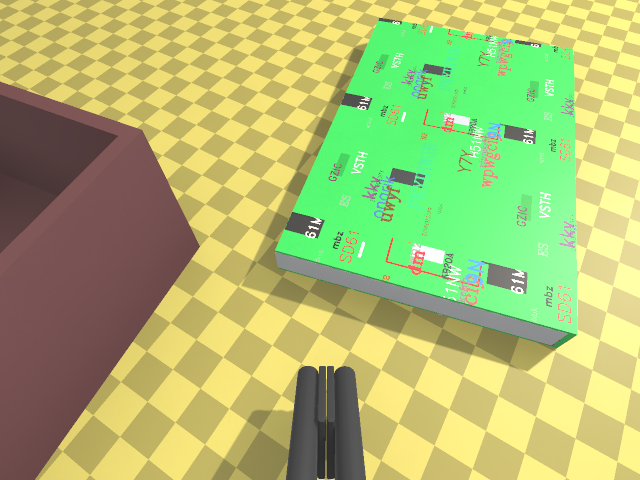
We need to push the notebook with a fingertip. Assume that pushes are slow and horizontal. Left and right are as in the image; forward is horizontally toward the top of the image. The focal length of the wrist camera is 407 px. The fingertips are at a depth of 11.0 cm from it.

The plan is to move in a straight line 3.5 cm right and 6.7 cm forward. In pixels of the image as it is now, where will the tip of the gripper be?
(421, 196)

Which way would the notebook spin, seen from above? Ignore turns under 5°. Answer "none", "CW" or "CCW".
none

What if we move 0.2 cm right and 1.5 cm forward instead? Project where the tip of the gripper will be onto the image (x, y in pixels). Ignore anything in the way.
(332, 339)

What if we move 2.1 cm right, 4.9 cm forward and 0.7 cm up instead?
(390, 226)
